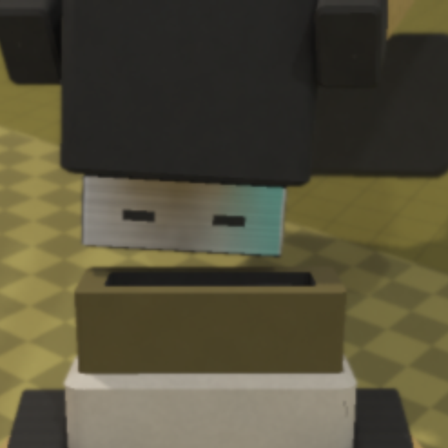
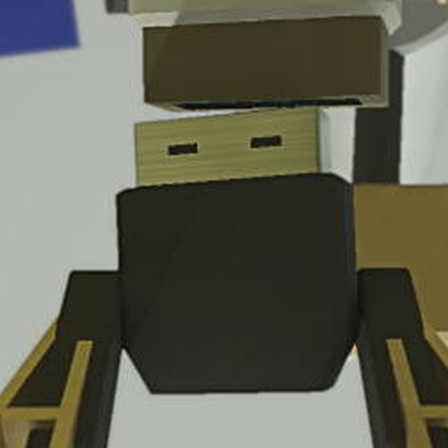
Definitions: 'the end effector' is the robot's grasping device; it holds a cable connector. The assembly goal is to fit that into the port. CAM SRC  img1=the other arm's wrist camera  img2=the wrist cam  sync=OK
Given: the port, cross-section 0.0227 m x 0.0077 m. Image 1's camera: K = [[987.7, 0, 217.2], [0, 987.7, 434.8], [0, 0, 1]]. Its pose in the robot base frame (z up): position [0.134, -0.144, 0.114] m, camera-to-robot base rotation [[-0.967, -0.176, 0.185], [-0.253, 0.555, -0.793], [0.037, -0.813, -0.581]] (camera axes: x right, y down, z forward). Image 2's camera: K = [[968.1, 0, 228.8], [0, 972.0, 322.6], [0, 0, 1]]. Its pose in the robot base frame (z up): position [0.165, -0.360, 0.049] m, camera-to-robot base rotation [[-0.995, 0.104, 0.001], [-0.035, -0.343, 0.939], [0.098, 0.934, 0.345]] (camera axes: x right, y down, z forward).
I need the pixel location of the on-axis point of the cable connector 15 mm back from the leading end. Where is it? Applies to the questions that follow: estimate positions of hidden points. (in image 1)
(188, 111)
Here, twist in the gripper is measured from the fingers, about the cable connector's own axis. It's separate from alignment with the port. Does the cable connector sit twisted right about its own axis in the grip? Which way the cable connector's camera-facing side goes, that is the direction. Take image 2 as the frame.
No
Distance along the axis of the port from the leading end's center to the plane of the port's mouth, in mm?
2.2 mm
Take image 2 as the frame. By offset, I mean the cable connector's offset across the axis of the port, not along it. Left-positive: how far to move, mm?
-4.4 mm
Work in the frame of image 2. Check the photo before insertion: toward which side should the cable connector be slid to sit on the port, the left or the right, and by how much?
The right, 4.4 mm
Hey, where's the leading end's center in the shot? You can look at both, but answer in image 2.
(231, 119)
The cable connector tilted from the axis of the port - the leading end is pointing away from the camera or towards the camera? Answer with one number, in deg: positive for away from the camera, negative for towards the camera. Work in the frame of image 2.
6
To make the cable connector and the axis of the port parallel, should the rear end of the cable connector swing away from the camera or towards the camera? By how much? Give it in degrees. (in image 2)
6° away
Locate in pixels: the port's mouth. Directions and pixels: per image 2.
(268, 104)
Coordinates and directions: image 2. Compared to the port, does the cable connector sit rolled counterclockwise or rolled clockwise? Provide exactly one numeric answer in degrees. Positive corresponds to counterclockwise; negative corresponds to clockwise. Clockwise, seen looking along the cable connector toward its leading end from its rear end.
2
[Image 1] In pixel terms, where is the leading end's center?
(182, 249)
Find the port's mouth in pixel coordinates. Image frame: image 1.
(210, 279)
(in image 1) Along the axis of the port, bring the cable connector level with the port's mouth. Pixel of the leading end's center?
(182, 268)
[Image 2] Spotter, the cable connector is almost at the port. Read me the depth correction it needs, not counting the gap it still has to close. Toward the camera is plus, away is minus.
-5.1 mm
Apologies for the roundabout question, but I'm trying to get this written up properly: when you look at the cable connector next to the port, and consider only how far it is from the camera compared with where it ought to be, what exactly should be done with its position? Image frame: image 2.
Move it farther from the camera
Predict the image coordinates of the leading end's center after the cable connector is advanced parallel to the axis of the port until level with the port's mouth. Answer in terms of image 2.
(231, 100)
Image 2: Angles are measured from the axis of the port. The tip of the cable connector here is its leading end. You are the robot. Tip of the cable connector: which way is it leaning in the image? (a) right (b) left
b
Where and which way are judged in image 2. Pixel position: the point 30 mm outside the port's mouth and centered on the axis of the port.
(268, 347)
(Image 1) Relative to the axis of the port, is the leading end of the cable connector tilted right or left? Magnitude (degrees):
3° left
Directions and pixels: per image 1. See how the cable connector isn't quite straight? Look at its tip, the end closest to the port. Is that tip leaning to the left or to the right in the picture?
Left
